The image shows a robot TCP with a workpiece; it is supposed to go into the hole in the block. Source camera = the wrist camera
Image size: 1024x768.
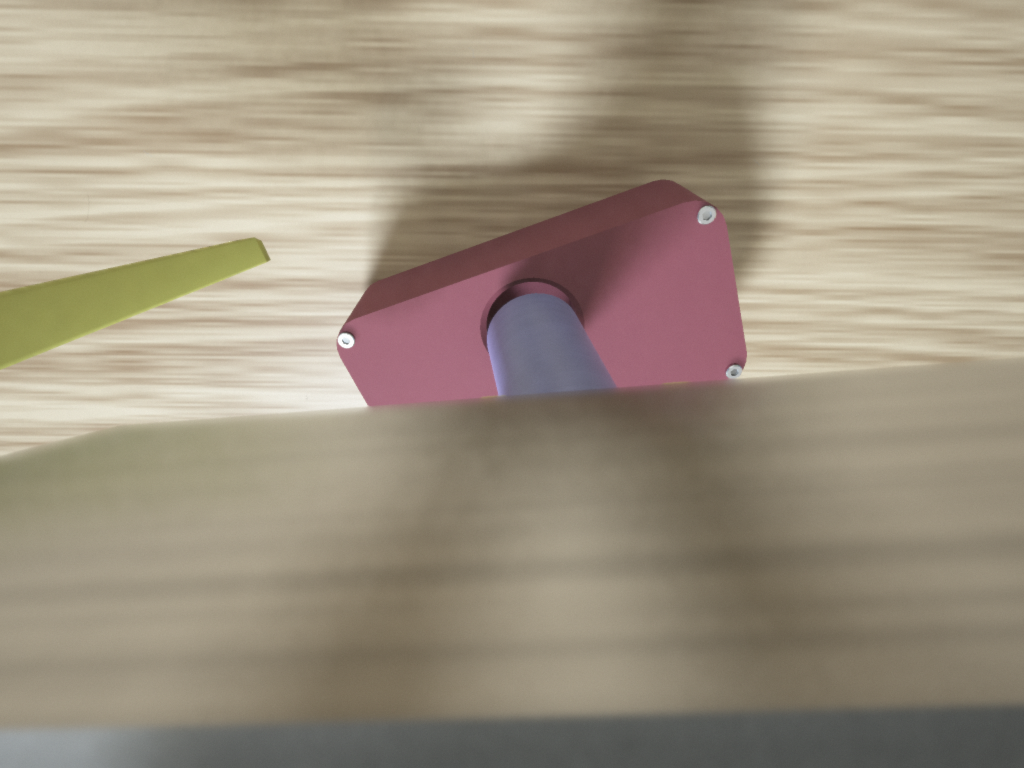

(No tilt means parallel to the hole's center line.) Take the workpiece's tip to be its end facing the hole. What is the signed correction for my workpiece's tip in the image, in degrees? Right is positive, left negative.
7.2°

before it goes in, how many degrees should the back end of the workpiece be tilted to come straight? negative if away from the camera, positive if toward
+4.2°
